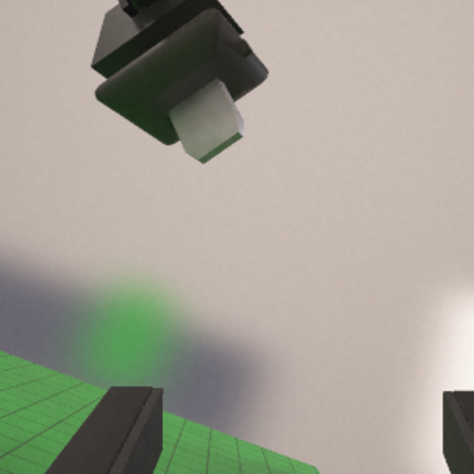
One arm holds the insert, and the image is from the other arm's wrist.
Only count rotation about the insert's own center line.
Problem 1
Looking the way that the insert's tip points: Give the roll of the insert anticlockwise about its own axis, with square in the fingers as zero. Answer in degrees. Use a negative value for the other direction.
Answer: -15.8
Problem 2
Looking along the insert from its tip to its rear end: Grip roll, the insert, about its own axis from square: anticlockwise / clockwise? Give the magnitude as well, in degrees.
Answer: Anticlockwise, 15.8°
